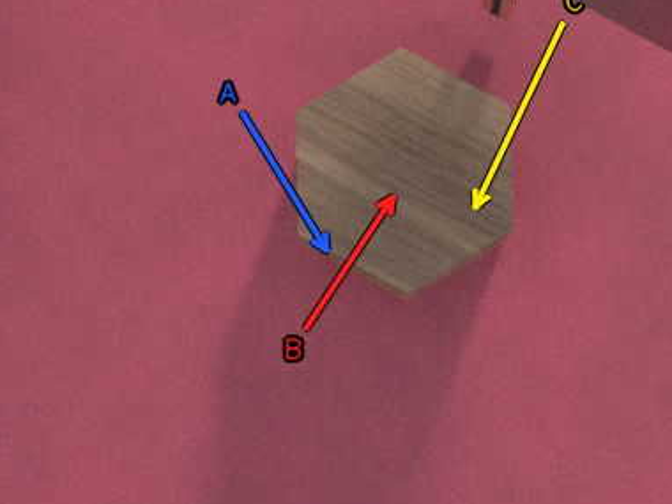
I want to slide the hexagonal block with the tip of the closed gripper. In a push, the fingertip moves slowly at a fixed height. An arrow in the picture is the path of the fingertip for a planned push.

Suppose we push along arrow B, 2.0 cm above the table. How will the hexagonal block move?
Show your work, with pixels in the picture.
The push goes from [306, 328] to [392, 197].
In the picture, it goes mostly up.
The center of mass is at [404, 179].
The push's line passes through the center of mass.
Pushing up, through the center of mass, slides it with almost no turn.
Answer: It slides along with almost no turn.
